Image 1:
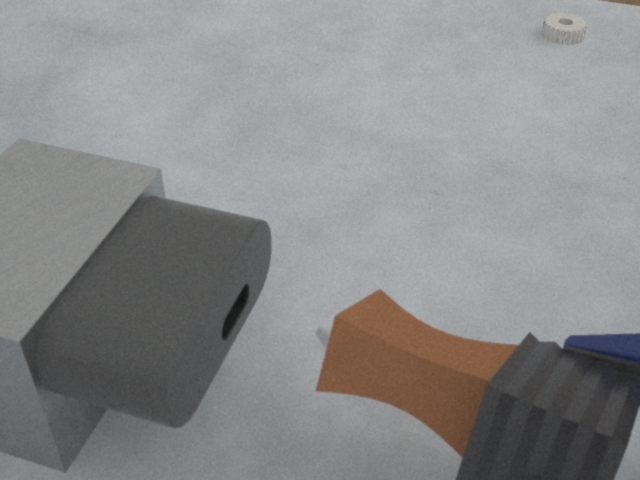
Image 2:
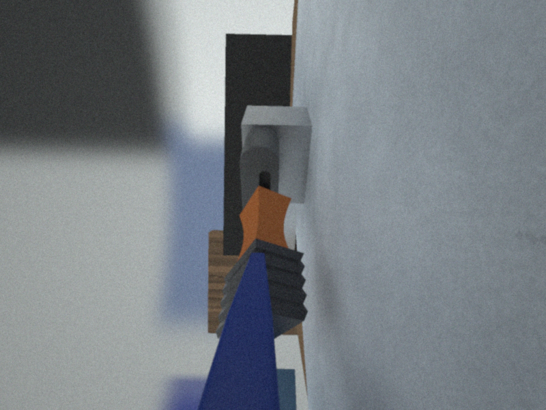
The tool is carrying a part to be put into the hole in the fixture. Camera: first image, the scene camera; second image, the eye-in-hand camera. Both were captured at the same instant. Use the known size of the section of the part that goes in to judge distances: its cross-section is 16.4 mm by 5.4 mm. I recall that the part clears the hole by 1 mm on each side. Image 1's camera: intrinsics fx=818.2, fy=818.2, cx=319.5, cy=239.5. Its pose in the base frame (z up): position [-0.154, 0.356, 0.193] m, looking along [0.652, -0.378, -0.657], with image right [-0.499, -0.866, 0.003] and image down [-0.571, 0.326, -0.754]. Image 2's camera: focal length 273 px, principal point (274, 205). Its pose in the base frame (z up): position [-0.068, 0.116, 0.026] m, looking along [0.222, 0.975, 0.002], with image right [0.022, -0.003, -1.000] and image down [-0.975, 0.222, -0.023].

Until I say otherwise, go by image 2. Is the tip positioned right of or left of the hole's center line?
Right
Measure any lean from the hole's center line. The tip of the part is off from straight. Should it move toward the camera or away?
away
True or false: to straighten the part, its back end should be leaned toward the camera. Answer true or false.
true
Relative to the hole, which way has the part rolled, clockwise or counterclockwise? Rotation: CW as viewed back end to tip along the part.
Clockwise
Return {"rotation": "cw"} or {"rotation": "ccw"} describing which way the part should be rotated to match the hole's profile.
{"rotation": "ccw"}
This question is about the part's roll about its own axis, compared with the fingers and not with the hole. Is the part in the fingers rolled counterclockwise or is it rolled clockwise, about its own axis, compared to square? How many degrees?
Clockwise, 26.2°
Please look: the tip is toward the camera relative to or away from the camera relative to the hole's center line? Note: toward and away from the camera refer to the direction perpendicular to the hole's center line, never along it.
Toward
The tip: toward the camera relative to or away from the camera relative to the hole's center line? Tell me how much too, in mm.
Toward, 3.5 mm
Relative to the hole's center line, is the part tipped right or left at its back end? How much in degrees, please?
Right, 0.9°
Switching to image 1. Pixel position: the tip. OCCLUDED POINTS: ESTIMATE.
(324, 326)
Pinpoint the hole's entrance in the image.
(236, 311)
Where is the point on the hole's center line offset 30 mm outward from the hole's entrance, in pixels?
(342, 338)
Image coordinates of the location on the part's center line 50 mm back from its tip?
(502, 403)
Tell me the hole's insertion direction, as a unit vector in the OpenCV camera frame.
[-0.95, -0.21, 0.24]
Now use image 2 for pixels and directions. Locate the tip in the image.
(265, 198)
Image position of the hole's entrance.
(264, 183)
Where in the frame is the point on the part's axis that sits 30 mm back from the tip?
(262, 237)
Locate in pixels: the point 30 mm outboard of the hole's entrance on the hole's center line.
(262, 208)
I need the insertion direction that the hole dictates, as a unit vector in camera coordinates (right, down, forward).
[0.01, -0.58, 0.81]
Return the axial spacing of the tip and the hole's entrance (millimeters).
23.9 mm
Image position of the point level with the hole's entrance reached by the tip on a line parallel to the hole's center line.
(266, 178)
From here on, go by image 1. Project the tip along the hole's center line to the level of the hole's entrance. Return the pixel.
(241, 306)
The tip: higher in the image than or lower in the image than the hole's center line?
Higher
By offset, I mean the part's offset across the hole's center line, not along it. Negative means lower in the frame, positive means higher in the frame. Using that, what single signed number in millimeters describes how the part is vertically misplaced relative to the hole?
+1.8 mm
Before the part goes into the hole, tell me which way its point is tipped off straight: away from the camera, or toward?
Away
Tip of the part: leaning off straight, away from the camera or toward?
Away
